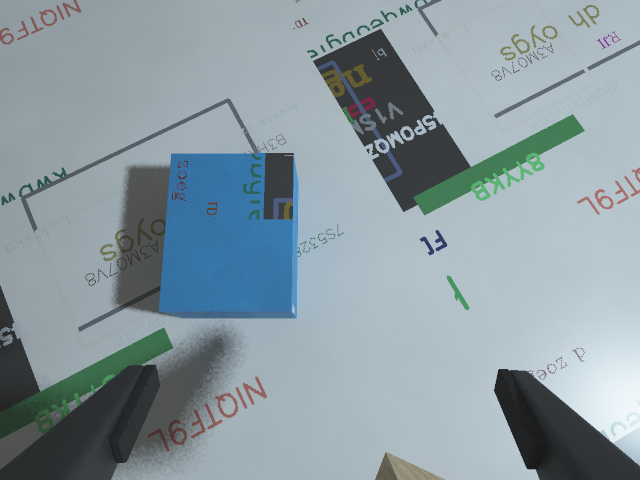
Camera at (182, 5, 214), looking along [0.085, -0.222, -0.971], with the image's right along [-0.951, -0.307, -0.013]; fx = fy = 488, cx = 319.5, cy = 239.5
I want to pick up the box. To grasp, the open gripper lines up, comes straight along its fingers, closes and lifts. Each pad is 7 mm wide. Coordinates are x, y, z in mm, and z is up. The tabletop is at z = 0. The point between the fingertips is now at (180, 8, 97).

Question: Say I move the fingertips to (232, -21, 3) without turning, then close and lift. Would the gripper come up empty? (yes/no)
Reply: no

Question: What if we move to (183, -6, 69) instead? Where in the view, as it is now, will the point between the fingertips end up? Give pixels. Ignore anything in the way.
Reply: (334, 322)

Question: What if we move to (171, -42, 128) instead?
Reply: (450, 138)
